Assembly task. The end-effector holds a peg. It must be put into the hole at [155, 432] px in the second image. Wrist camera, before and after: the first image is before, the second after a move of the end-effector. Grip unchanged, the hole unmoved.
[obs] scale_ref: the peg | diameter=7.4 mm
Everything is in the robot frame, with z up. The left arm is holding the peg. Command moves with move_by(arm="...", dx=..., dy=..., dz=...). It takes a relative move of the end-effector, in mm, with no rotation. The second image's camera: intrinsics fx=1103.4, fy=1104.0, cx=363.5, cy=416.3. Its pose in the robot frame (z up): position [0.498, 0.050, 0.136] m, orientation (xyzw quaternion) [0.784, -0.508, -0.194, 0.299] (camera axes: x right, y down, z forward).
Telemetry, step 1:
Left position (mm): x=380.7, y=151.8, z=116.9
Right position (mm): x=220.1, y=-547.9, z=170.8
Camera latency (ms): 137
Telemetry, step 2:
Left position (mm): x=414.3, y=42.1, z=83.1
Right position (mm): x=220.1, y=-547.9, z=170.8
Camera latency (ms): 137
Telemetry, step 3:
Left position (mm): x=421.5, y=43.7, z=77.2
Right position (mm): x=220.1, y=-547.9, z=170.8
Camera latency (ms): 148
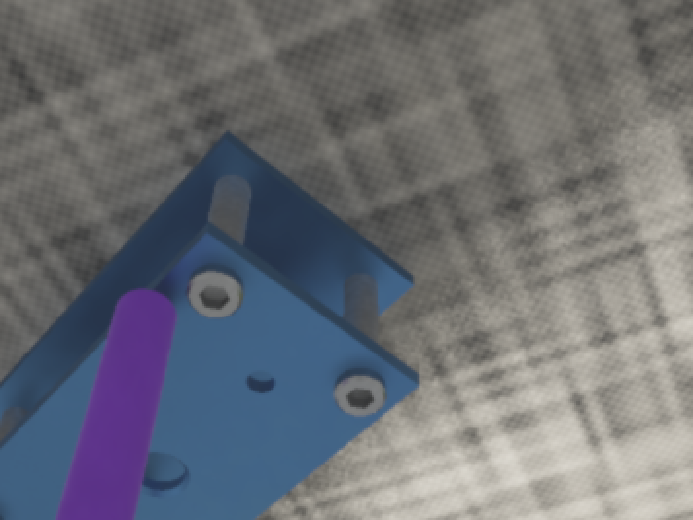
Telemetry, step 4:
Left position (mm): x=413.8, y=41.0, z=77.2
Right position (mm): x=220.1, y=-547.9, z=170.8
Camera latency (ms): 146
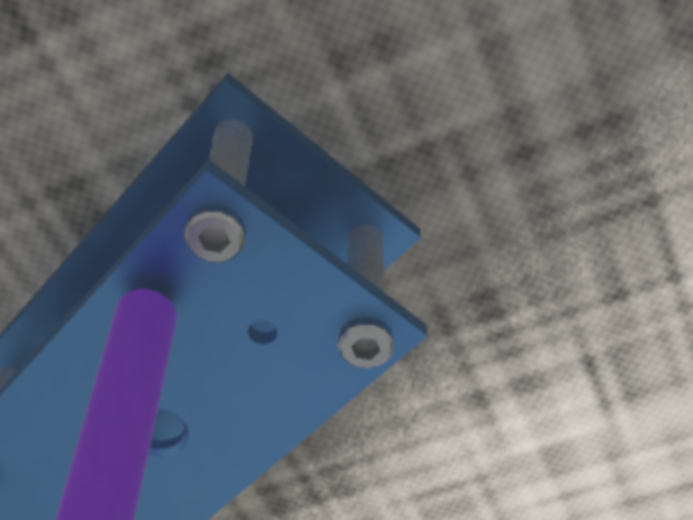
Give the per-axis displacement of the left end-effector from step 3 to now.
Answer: x=-7.7, y=-2.7, z=0.0
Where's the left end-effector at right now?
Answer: x=413.8, y=41.0, z=77.2
